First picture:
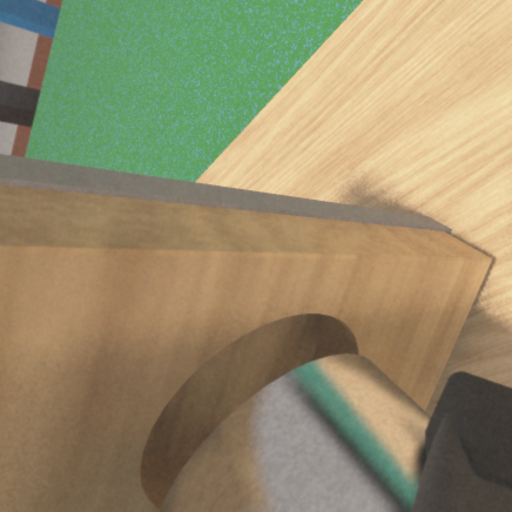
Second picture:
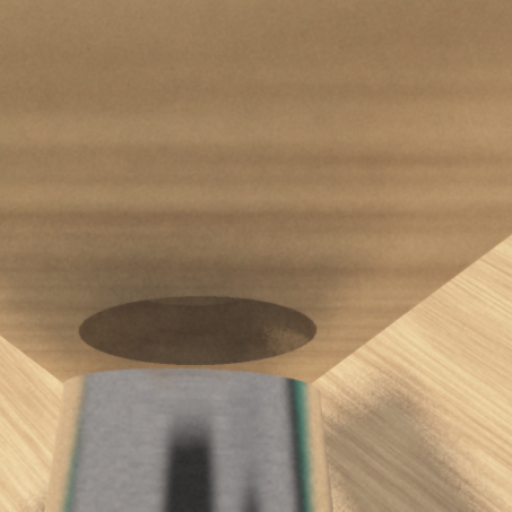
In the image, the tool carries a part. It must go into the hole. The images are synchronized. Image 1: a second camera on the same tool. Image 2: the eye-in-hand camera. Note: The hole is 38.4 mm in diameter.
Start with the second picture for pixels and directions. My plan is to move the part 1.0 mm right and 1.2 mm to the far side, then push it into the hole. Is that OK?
Yes. It's already straight, so go ahead.
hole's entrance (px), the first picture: [268, 413]
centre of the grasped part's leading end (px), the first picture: [288, 458]
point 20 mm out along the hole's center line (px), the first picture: [340, 507]
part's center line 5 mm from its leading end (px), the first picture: [307, 483]
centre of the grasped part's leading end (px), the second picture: [191, 393]
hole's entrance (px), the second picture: [197, 338]
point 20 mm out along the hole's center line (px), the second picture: [198, 476]
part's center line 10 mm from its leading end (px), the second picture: [189, 467]
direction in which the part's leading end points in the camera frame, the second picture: [0.03, -0.88, 0.46]
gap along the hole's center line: 8.8 mm
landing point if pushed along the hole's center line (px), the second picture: [190, 336]
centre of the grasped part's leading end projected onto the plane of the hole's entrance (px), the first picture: [260, 420]
